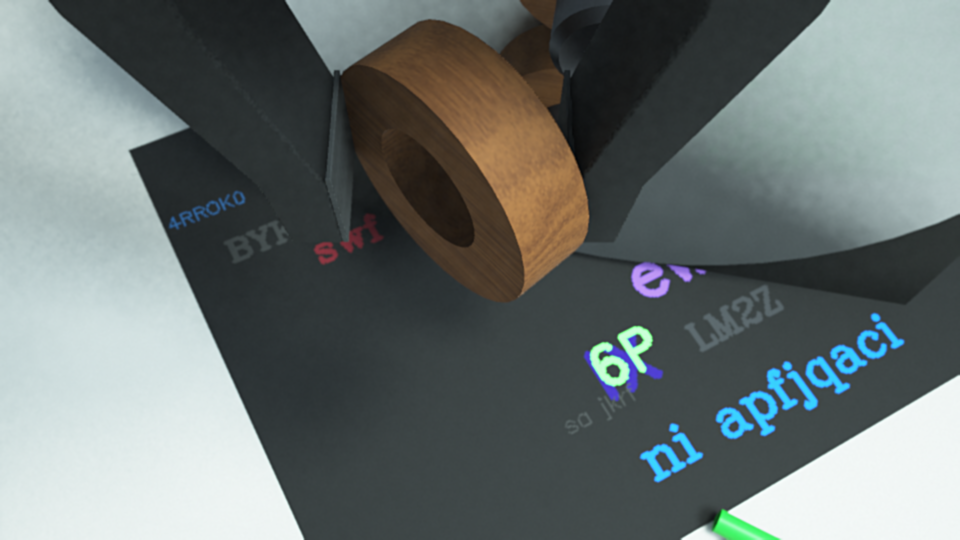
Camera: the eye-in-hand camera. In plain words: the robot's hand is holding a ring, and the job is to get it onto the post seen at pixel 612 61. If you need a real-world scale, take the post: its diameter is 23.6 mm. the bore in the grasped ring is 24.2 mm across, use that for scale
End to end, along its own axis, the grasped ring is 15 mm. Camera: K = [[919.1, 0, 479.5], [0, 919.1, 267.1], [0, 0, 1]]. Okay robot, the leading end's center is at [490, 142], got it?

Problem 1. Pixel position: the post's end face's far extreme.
[604, 95]
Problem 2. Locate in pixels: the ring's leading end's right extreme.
[588, 231]
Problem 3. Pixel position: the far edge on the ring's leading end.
[486, 213]
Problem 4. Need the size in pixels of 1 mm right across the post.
5.6
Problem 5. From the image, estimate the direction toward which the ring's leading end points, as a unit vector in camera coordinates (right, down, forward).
[0.74, -0.59, 0.33]
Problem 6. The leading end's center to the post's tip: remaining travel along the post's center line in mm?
19.0 mm
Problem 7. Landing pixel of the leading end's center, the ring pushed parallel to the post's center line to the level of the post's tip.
[506, 59]
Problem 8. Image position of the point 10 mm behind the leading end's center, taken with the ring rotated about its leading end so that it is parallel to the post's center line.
[481, 189]
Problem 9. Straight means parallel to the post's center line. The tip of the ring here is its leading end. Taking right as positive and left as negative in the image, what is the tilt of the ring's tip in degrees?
39°
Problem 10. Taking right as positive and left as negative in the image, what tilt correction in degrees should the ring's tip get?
-39°
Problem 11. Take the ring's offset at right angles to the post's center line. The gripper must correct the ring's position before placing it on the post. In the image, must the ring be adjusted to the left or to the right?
To the right
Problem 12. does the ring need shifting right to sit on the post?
yes
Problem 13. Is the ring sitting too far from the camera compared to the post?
Yes
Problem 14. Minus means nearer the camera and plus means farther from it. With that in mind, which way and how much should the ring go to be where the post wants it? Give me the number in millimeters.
-3.6 mm
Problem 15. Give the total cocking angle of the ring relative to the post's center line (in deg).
39°
